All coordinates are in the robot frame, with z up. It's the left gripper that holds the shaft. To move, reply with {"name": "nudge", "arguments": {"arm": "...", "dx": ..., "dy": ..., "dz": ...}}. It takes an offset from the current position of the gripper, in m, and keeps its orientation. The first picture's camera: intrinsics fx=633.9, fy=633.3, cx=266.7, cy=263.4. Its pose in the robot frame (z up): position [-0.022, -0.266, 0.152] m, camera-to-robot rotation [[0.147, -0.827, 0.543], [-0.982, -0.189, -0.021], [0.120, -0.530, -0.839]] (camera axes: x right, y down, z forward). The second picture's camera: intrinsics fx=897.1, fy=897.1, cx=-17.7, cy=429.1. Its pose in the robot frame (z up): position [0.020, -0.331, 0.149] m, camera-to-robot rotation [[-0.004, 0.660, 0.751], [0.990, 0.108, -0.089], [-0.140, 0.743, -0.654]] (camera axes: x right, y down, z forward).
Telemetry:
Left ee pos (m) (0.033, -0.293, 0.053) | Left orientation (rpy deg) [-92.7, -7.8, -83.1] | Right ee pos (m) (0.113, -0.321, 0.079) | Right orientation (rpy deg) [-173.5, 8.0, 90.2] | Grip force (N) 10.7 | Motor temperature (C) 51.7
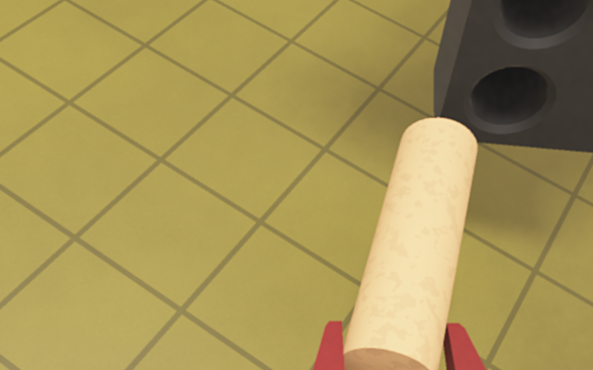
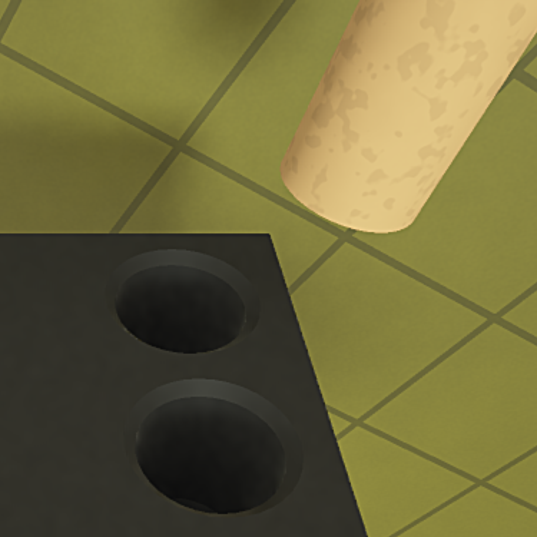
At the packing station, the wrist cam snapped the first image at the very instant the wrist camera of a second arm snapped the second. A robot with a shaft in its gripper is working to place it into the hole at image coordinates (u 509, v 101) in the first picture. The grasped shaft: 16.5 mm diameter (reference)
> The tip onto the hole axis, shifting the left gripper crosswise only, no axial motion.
{"name": "nudge", "arguments": {"arm": "left", "dx": 0.000, "dy": -0.016, "dz": 0.002}}
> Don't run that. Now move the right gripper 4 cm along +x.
{"name": "nudge", "arguments": {"arm": "right", "dx": 0.040, "dy": 0.000, "dz": 0.000}}
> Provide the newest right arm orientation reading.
[-173.5, 8.0, 90.2]
